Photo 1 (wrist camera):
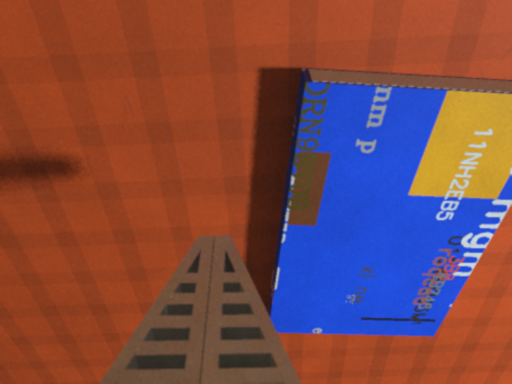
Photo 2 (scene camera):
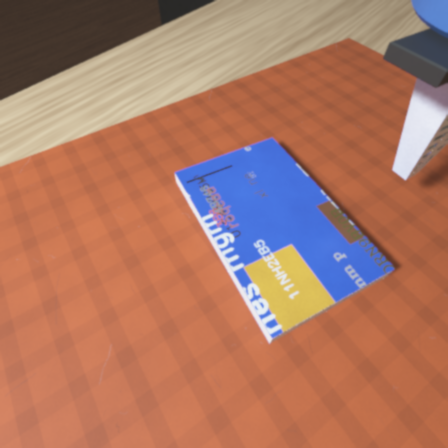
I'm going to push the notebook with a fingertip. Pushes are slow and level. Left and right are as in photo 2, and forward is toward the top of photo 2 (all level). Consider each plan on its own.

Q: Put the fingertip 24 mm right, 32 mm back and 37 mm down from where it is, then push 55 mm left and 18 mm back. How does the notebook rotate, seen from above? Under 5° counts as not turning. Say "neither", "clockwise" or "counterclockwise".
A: clockwise

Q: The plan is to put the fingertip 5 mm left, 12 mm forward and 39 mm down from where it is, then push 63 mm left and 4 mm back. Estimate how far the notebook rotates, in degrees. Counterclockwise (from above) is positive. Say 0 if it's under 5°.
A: 12

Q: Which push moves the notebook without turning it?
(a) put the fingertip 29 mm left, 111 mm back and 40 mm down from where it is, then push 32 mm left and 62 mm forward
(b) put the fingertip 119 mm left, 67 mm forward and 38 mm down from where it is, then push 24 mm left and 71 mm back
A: (a)

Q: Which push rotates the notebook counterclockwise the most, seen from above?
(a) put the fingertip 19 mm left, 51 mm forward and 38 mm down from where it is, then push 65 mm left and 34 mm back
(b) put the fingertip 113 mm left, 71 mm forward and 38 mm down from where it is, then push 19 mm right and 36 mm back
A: (a)

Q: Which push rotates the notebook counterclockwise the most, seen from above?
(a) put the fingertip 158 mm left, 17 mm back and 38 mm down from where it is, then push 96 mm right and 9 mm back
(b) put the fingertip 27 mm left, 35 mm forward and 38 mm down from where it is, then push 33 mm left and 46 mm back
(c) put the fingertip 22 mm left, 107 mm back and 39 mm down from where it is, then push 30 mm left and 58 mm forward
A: (a)

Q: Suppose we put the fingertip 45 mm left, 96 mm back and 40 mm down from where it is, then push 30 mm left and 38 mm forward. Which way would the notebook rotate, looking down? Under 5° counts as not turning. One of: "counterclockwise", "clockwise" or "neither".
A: clockwise

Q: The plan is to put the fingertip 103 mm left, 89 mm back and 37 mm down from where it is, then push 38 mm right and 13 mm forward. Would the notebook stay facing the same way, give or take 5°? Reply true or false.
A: false

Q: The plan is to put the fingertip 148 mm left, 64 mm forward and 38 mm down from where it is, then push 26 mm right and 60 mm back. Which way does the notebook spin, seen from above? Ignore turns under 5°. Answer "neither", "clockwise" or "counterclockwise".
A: counterclockwise
